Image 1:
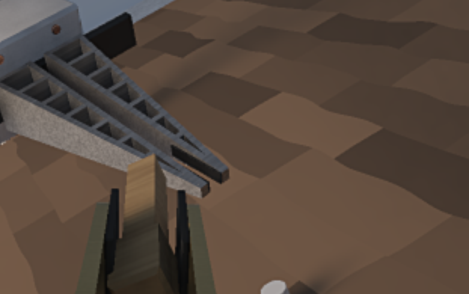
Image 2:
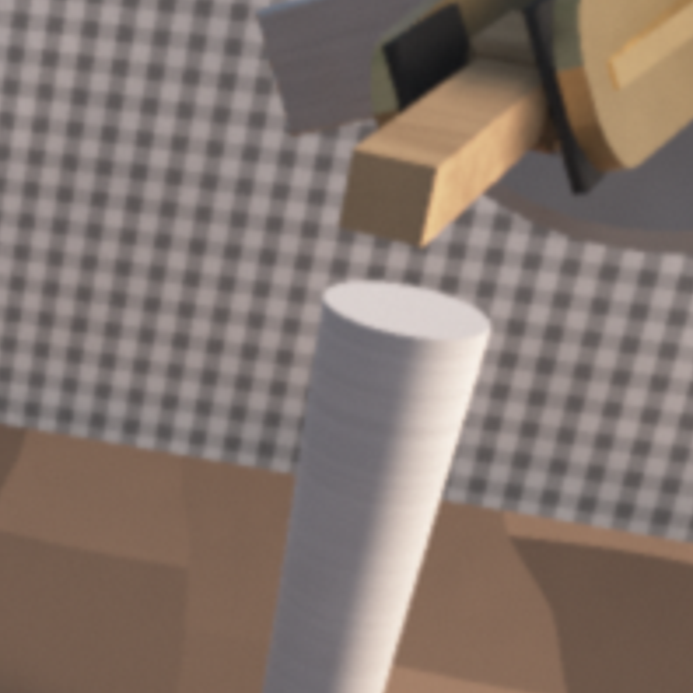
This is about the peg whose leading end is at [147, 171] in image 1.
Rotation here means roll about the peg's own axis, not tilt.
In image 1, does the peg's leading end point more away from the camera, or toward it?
Away
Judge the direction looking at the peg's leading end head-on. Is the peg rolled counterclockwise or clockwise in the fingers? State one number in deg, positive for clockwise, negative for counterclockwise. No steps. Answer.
26
